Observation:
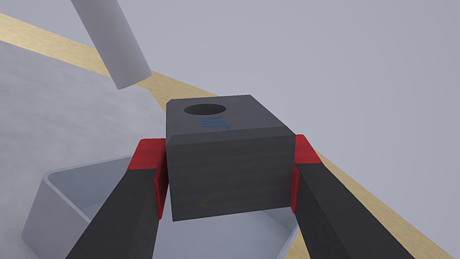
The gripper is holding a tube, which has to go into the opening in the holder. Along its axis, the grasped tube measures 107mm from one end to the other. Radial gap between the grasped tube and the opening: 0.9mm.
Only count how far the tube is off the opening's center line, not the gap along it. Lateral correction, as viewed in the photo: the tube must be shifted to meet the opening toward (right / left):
Right
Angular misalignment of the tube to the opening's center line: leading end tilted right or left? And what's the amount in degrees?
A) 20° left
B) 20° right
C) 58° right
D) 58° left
B
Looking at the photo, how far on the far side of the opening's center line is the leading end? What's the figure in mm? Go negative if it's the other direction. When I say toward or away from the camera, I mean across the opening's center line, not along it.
5
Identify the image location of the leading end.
(135, 81)
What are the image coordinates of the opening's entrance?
(205, 109)
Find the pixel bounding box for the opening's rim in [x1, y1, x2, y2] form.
[183, 103, 226, 115]
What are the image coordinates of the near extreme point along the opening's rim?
(207, 115)
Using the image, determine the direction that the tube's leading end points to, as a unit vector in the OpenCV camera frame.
[0.36, 0.87, 0.34]
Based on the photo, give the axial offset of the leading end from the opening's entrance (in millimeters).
9 mm
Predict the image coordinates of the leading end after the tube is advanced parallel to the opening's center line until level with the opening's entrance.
(138, 109)
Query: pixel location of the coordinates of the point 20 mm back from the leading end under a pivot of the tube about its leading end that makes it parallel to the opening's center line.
(127, 11)
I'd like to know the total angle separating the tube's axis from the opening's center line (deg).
20°
